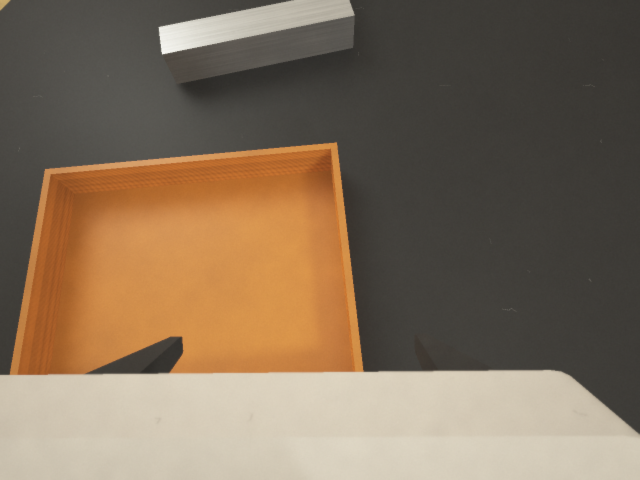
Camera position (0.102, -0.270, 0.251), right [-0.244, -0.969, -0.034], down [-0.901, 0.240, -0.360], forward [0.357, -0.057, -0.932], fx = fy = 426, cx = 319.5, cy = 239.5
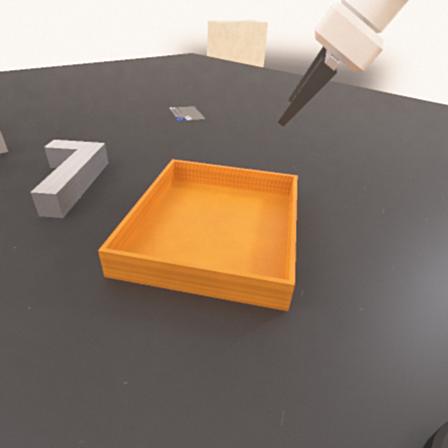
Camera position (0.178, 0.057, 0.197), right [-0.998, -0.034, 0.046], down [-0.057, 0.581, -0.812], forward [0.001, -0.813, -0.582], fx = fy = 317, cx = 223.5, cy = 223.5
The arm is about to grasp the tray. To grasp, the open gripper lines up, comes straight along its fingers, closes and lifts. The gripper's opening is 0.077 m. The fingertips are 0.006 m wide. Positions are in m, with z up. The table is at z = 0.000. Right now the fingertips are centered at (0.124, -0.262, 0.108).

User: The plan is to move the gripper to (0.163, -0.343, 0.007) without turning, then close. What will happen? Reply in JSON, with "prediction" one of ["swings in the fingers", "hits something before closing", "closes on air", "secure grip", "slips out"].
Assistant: {"prediction": "hits something before closing"}

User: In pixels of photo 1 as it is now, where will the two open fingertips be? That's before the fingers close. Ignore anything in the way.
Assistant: (364, 267) and (494, 265)

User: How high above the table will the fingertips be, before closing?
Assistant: 0.007 m
